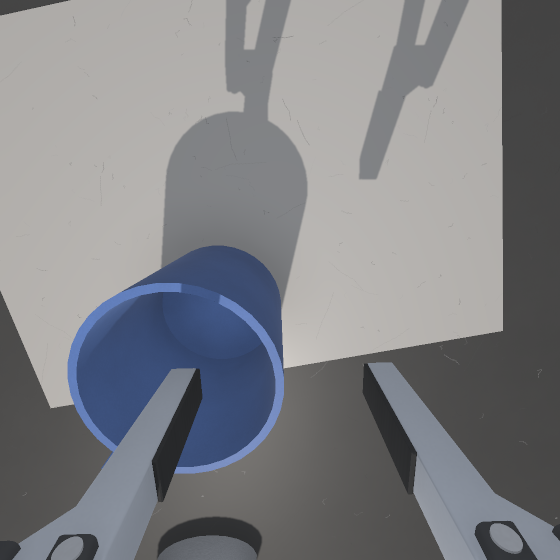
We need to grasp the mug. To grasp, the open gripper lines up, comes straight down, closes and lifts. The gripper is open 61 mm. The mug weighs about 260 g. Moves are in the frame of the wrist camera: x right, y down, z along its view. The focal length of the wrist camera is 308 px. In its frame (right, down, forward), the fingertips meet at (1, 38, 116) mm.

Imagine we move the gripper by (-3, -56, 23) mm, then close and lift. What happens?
The fingers miss it, and close on air.
